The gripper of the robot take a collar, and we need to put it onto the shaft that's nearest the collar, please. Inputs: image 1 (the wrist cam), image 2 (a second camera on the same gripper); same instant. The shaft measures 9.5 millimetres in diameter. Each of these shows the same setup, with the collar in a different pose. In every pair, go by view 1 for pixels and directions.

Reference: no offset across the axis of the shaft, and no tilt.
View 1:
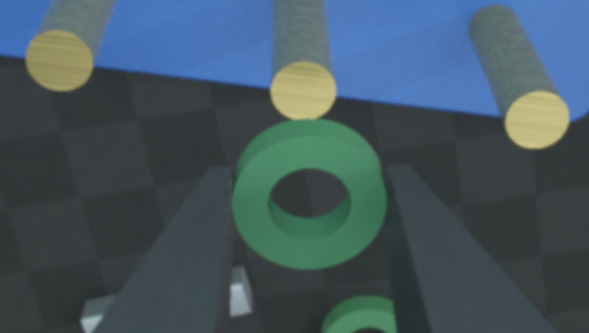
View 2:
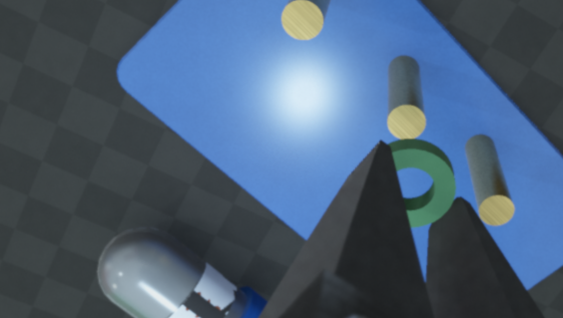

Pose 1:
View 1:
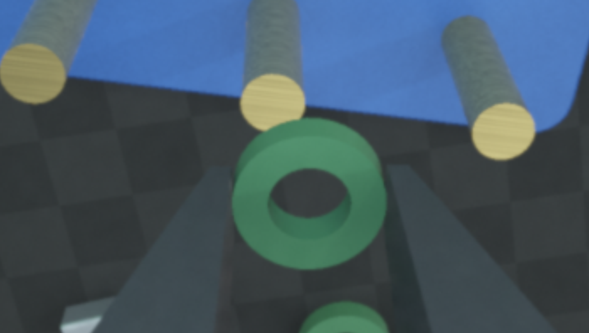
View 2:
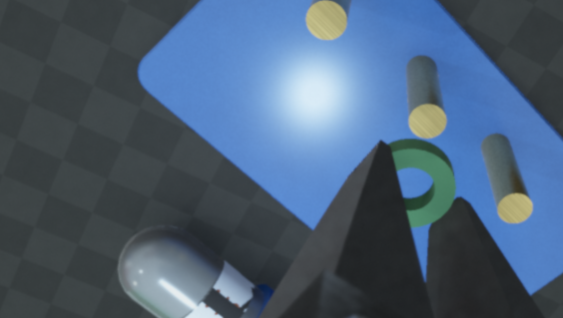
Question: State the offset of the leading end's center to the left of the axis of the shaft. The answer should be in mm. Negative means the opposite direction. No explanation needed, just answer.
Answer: -5

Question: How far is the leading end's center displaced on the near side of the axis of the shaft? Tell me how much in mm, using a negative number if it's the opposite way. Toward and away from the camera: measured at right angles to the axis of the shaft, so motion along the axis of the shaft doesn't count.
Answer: 3
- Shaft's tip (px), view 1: [272, 103]
